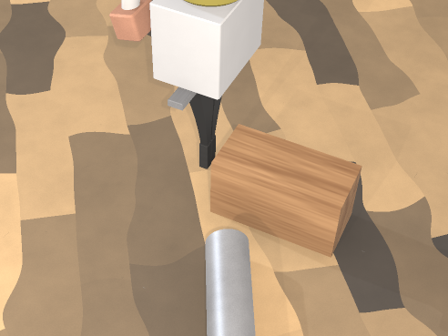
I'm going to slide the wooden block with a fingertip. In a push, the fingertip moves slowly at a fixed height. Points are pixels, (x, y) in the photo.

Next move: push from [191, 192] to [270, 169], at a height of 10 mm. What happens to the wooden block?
It slides, and turns clockwise by about 25° (seen from above).
